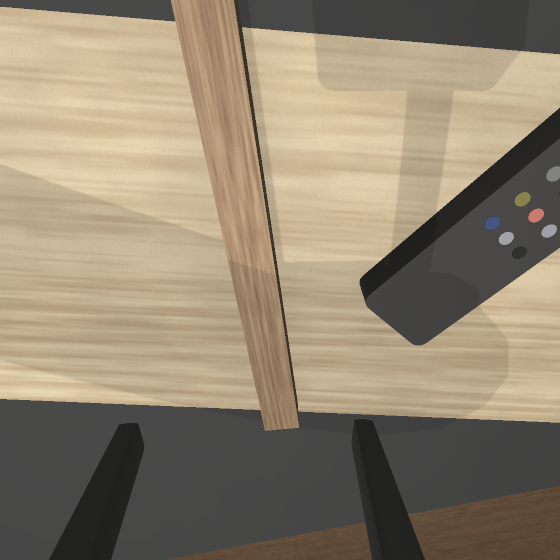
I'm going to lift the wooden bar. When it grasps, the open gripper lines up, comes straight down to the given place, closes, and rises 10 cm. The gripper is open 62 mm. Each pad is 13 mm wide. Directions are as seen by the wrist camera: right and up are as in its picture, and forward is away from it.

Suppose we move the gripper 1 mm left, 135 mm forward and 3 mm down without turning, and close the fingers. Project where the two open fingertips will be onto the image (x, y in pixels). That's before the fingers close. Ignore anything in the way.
(212, 357) and (313, 356)

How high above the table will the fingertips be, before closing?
8 mm

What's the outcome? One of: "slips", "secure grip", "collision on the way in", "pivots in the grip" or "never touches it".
secure grip

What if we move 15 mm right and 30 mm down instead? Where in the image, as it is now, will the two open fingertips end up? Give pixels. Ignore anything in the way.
(193, 538) and (404, 534)

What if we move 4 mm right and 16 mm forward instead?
(170, 416) and (356, 413)
